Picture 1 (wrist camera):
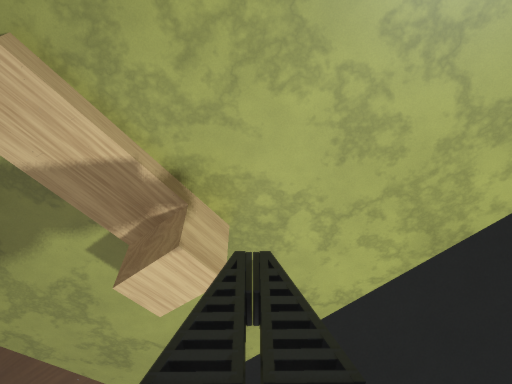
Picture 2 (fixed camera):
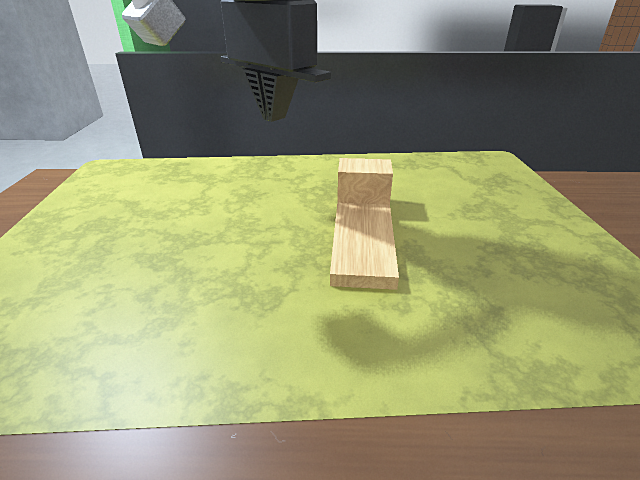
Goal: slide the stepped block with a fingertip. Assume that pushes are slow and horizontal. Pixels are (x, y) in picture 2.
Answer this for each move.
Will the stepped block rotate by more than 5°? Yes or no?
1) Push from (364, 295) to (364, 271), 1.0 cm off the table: No
